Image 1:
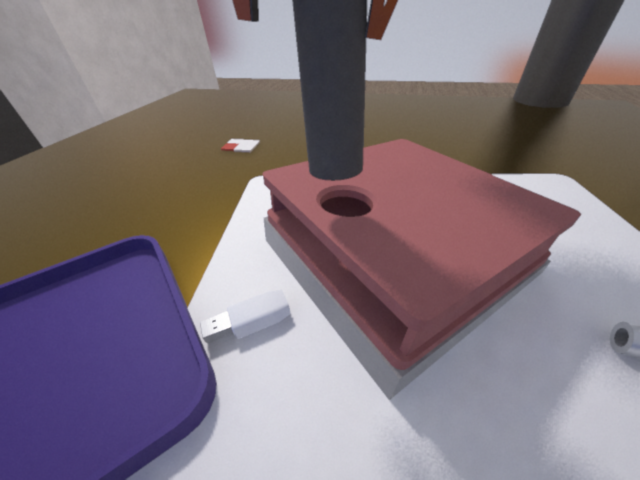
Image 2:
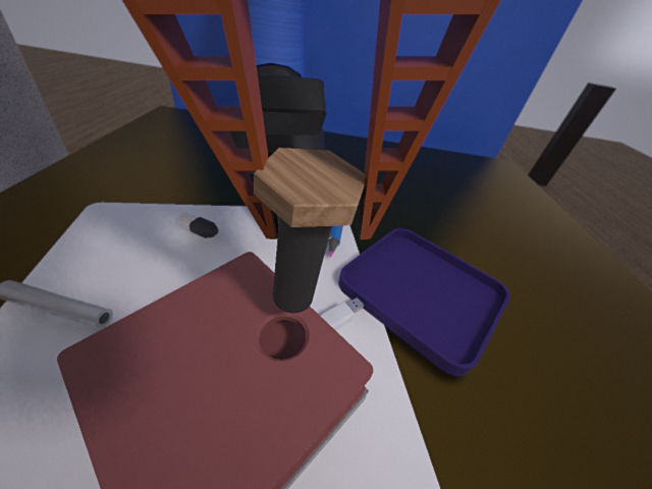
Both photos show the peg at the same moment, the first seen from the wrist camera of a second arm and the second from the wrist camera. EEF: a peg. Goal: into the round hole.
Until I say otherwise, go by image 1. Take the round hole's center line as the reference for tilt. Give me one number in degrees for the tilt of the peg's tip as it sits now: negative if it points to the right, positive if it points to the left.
-6°

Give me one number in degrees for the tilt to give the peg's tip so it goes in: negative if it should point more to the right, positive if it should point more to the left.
+6°

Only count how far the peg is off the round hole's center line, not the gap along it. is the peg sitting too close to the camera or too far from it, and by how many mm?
too close to the camera, 10.7 mm

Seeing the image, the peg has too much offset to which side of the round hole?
The left

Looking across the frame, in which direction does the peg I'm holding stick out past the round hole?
To the left.

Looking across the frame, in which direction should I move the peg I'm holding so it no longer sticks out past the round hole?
To the right.
